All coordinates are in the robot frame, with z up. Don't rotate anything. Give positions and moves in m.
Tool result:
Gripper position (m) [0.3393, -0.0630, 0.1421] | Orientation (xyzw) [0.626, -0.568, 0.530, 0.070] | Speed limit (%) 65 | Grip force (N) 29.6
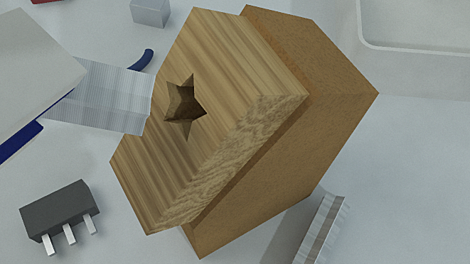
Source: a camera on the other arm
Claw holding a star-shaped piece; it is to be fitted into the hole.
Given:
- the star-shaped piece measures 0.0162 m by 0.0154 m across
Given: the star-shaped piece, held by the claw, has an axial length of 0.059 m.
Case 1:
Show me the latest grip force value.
29.6 N

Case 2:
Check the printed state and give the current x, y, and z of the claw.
[0.3393, -0.0630, 0.1421]
